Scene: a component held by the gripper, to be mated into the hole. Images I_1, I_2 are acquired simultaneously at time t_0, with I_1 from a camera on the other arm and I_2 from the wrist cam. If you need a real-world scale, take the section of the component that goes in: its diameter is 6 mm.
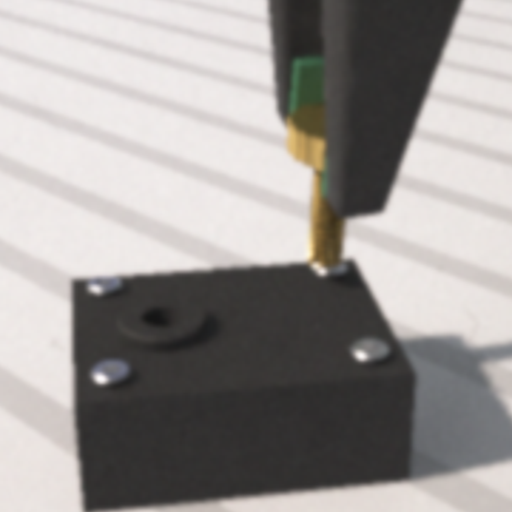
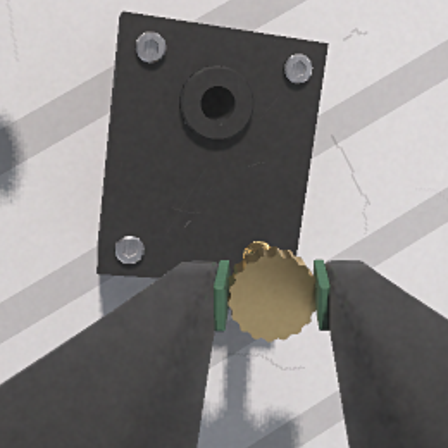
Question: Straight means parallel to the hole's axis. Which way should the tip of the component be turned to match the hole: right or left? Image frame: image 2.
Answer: Left
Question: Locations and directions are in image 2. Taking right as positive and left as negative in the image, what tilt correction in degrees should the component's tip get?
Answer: -7°
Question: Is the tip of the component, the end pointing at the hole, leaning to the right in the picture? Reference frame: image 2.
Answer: Yes
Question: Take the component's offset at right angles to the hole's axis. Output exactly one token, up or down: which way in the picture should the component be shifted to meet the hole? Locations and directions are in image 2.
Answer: up
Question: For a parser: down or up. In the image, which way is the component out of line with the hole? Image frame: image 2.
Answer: down
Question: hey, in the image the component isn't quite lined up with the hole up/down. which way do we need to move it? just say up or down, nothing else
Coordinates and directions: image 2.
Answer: up
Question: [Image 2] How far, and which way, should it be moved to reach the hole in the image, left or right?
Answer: 7.0 mm left
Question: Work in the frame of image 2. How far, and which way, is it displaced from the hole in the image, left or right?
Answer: 7.0 mm right
